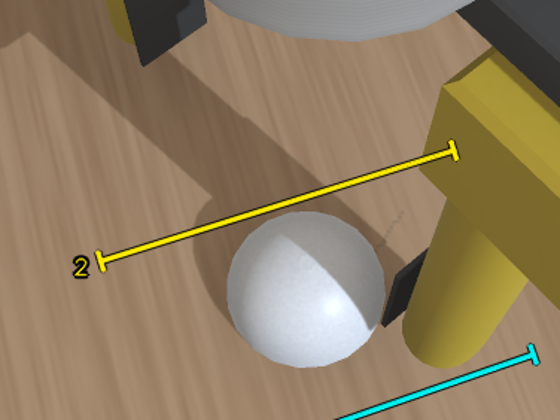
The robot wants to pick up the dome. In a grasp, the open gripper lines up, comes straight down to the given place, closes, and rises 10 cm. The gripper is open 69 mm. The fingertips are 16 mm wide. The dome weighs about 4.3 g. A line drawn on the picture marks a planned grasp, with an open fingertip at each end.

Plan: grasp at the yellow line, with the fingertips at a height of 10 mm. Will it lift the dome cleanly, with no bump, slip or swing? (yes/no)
no
